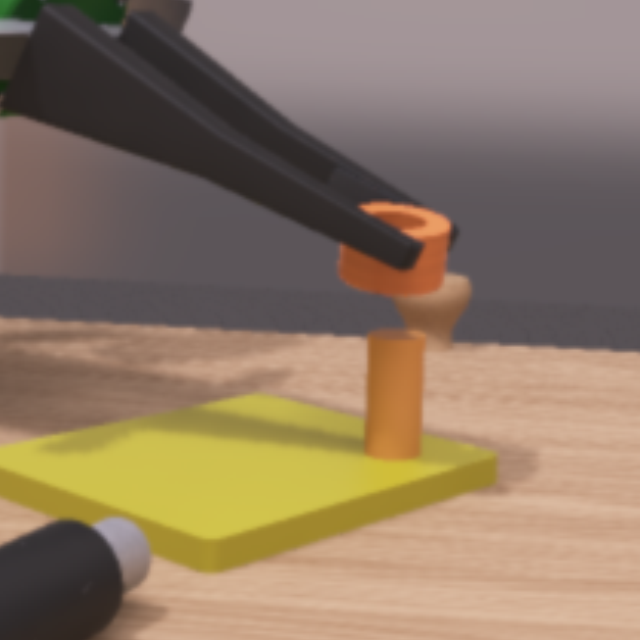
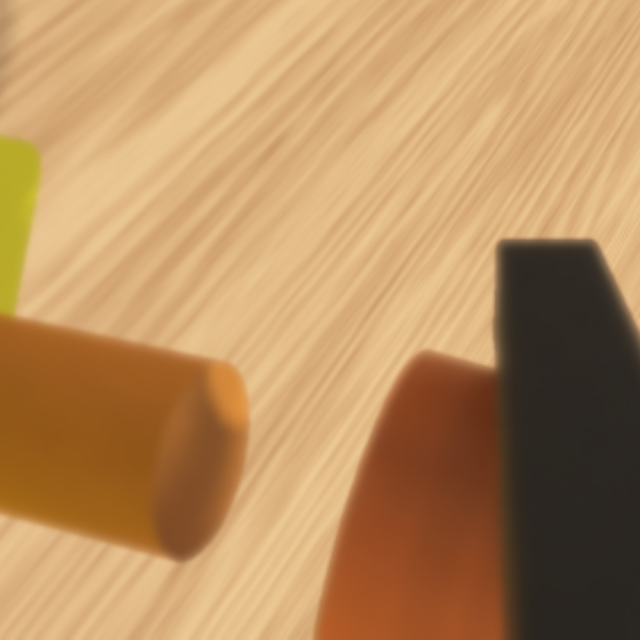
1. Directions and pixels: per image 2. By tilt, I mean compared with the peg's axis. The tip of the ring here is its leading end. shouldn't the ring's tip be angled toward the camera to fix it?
no
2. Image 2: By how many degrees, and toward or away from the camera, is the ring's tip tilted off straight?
10.6 degrees, toward the camera.
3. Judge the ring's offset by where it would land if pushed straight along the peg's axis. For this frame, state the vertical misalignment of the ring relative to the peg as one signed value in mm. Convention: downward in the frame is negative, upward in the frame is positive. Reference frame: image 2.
-1.8 mm
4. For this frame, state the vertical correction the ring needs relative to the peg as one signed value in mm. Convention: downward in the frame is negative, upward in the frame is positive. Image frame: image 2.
+1.8 mm
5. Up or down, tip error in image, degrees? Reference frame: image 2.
Up 3.2°
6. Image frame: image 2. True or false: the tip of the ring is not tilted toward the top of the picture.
False
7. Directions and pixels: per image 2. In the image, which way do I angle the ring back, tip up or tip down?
Tip down
